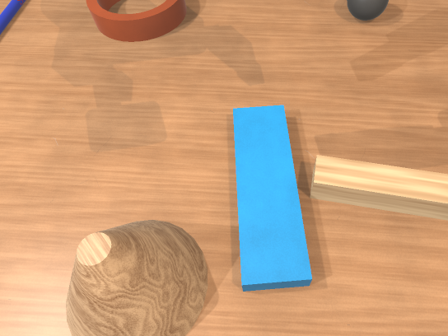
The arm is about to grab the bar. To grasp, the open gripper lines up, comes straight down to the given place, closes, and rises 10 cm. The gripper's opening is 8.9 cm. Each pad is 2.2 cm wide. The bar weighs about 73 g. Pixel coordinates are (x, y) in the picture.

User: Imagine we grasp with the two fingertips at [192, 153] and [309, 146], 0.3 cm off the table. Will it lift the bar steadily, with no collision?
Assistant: Yes
